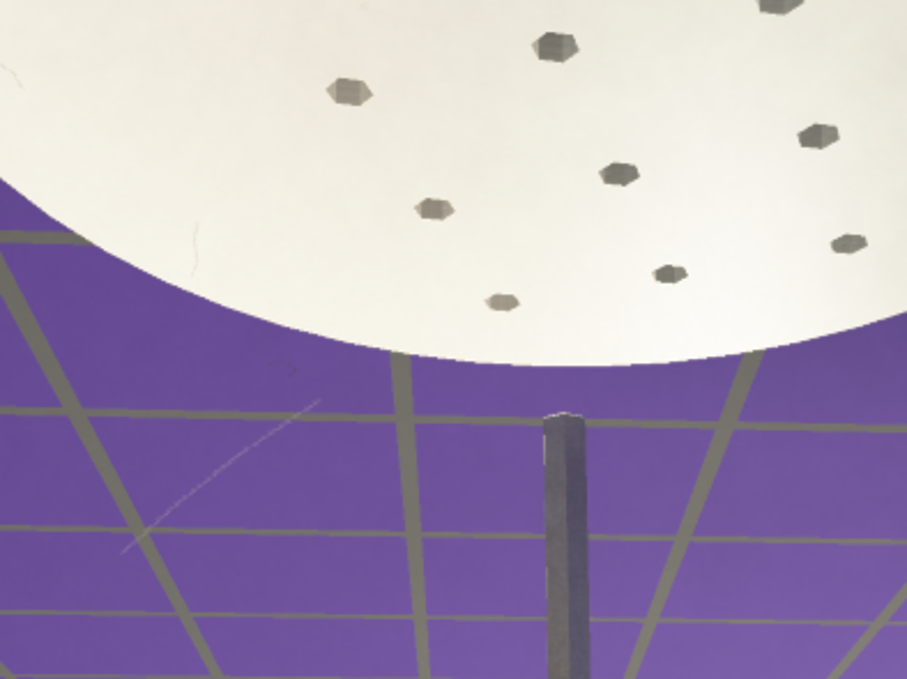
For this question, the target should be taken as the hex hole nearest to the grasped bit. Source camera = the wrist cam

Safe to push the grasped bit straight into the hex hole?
No. Tilt the grasped bit's back end 3 degrees closer to the camera, pivoting on its tip. Turn it 19 degrees counterclockwise, as seen from its back end. Shift the grasped bit 1 mm left. Then guide it straight in.
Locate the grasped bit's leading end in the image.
[563, 420]
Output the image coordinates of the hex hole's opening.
[555, 47]
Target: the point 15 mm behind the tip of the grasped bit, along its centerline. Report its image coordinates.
[567, 573]
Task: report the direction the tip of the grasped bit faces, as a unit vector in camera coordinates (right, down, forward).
[-0.02, -0.98, 0.17]
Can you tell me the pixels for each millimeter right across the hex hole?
10.0
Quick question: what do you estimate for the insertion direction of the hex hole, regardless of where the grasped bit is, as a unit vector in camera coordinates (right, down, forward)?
[-0.01, -0.97, 0.23]
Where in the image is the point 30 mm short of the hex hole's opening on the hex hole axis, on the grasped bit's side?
[557, 322]
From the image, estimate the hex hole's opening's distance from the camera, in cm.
17.5 cm
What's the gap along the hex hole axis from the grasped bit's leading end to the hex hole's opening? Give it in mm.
40 mm
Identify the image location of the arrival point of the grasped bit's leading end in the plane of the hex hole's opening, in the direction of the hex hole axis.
[561, 49]
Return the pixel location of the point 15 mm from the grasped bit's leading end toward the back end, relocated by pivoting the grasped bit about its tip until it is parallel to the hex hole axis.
[565, 571]
